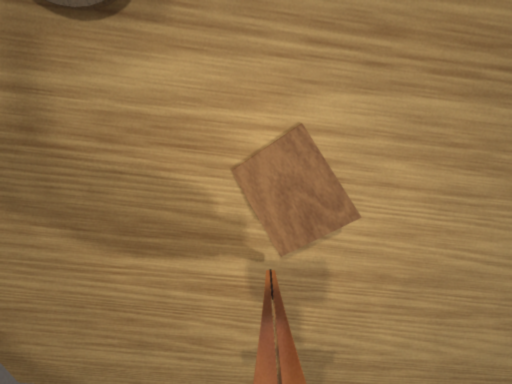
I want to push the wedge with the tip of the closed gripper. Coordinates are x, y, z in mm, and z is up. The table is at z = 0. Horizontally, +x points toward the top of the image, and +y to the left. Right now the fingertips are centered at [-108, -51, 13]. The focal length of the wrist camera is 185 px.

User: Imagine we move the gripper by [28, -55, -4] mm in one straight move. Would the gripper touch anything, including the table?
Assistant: No.

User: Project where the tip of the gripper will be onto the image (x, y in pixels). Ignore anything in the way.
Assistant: [344, 242]

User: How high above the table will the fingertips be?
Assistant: 9 mm
